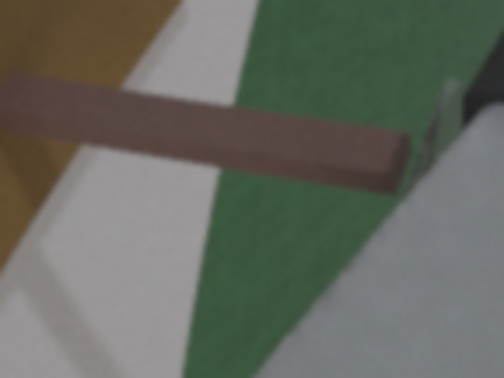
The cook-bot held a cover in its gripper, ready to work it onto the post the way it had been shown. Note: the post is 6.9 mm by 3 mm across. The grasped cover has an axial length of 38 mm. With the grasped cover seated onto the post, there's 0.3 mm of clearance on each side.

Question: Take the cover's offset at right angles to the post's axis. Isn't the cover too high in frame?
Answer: No
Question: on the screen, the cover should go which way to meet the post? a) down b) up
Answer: b
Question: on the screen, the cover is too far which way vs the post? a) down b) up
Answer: a
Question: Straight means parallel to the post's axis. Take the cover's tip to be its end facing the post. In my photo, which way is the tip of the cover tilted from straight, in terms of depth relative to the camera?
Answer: Toward the camera
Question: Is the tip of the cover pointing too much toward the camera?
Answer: Yes
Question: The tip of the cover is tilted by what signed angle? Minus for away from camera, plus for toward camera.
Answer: +6°
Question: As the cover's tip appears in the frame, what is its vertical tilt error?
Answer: Tip tilted up
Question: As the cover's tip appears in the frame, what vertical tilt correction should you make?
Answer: Tip tilted down
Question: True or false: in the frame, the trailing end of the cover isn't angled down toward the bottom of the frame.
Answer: False
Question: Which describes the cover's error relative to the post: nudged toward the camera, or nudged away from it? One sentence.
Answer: It's nudged toward the camera.
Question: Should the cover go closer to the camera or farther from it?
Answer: Farther
